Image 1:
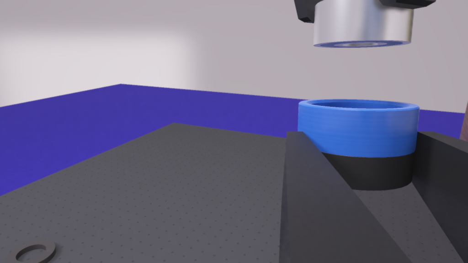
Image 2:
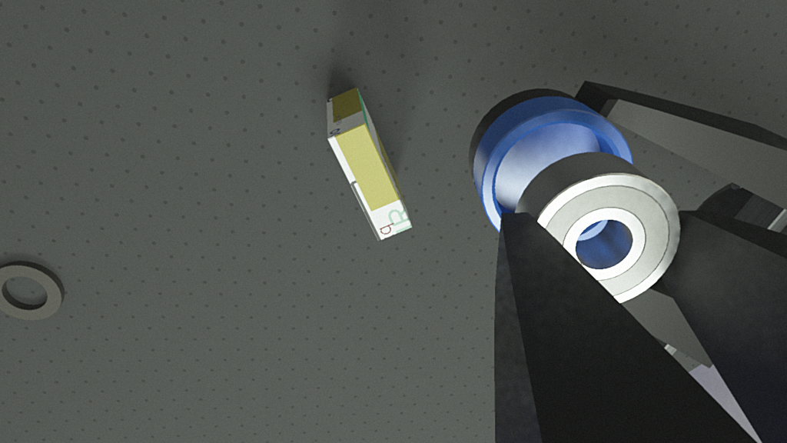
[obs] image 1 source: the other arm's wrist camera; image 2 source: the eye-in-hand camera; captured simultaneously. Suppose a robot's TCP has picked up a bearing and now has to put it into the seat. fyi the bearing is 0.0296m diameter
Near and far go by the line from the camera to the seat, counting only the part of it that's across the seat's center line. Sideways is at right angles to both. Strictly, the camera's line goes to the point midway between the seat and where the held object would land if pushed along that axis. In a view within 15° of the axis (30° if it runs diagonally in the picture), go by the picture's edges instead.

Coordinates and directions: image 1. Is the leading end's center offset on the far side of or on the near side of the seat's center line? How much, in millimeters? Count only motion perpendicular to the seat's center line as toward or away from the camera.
0 mm
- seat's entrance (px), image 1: (355, 103)
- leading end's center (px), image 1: (359, 44)
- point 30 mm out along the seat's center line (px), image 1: (362, 10)
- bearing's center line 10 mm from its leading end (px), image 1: (361, 12)
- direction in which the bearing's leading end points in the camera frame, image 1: [0.00, 0.98, 0.18]
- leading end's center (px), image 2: (582, 217)
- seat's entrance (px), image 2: (557, 184)
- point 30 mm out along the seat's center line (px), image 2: (600, 240)
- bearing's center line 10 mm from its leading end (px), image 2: (598, 238)
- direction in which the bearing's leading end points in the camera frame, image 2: [-0.01, -0.43, 0.90]
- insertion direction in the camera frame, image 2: [-0.01, -0.43, 0.90]
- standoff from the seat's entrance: 19 mm
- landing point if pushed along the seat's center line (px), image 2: (557, 184)
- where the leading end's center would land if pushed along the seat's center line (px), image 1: (355, 103)
